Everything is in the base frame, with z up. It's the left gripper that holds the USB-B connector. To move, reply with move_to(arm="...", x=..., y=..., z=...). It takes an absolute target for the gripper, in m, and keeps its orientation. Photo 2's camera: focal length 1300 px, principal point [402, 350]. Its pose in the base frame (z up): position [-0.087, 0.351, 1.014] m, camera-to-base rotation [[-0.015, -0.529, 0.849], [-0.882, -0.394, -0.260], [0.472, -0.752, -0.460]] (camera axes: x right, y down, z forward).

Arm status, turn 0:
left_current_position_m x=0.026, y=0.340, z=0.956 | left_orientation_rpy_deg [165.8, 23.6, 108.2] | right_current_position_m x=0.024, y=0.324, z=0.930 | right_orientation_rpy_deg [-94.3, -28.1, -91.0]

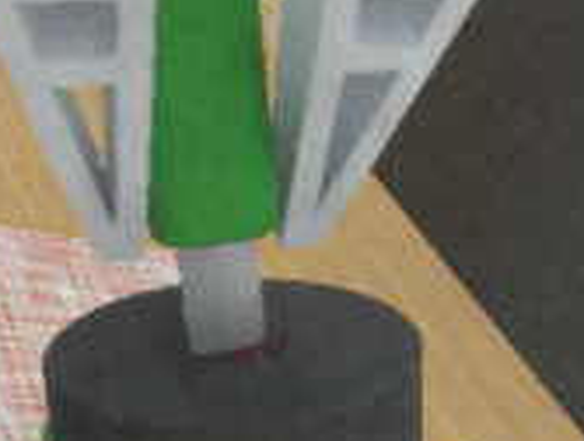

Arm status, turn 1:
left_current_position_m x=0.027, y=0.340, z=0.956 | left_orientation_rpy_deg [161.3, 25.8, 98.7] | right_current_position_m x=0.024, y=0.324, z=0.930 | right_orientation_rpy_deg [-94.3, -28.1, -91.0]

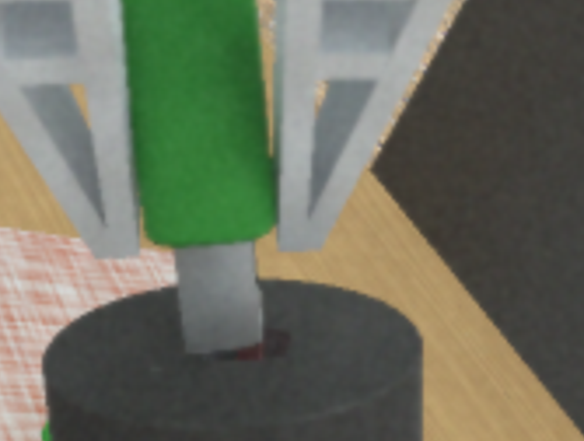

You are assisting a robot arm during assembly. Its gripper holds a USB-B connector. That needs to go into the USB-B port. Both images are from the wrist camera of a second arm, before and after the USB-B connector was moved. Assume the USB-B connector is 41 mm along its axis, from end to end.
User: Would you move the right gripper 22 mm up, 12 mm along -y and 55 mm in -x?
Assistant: move_to(arm="right", x=-0.031, y=0.312, z=0.952)
